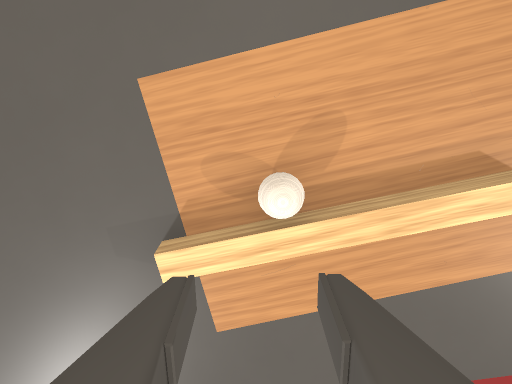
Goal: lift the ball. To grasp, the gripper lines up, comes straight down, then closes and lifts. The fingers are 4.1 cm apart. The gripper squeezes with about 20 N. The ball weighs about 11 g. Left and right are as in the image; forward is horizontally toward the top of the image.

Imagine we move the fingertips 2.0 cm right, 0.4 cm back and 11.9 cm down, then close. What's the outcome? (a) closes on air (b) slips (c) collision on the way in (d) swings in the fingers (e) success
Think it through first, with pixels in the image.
Open fingertips: (254, 199) and (315, 198)
Their height above the table: 3.0 cm
Way in: clear.
The fingers overlap it by 0.3 cm from their tips.
They meet a corner or a slope.
That's too steep for friction to hold.
Answer: b

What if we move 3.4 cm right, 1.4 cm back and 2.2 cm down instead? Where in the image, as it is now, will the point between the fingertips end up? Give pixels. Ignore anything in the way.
(339, 291)

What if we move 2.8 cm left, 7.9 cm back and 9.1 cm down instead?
(212, 321)
